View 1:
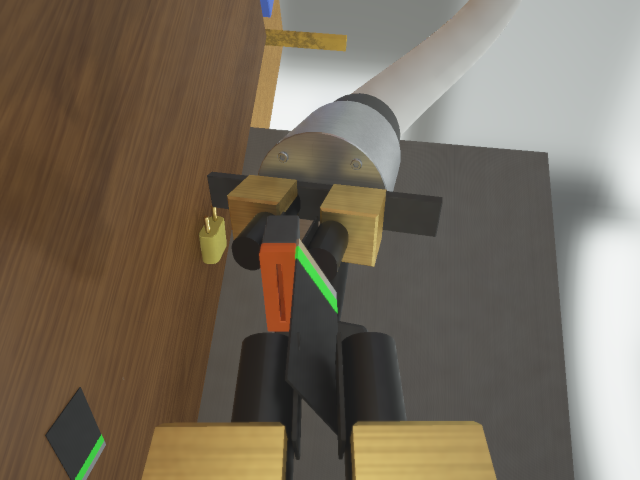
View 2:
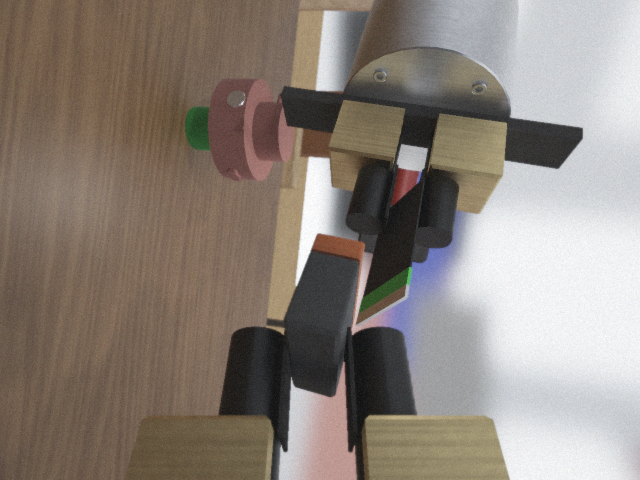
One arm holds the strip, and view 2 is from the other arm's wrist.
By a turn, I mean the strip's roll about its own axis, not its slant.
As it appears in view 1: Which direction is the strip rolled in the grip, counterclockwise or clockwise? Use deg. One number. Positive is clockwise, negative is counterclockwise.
-29
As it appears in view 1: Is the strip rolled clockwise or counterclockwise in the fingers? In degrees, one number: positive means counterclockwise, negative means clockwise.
29
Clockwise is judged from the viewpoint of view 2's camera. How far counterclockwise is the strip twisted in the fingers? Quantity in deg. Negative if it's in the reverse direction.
-29
